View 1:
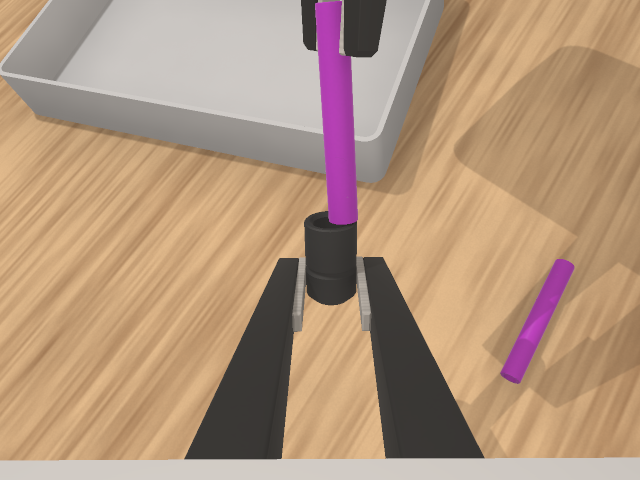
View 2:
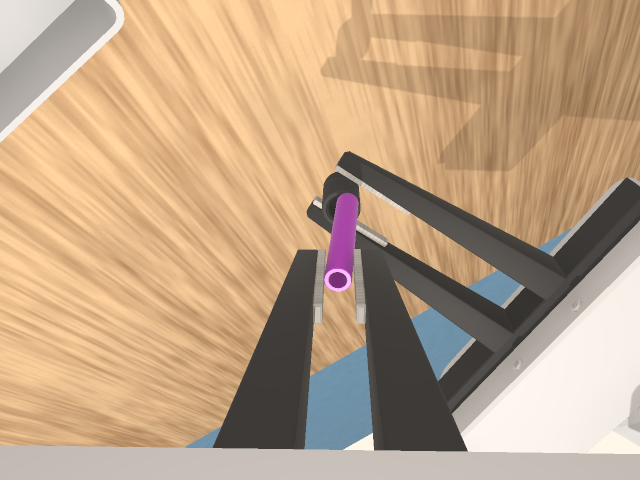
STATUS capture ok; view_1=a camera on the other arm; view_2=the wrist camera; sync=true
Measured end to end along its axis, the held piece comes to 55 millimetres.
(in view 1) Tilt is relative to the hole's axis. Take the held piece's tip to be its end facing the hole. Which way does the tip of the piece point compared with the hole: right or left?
Right

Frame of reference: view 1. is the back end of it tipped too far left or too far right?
left

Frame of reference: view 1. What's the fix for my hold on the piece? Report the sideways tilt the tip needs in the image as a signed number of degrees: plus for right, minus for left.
-3°

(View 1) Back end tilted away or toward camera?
away

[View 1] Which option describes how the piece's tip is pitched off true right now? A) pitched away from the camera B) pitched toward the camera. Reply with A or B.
B

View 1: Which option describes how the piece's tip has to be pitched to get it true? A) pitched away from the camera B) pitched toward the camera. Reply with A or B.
A

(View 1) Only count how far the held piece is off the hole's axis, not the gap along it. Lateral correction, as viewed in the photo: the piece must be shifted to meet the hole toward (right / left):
Left

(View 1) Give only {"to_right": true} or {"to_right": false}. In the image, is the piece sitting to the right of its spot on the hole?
{"to_right": true}
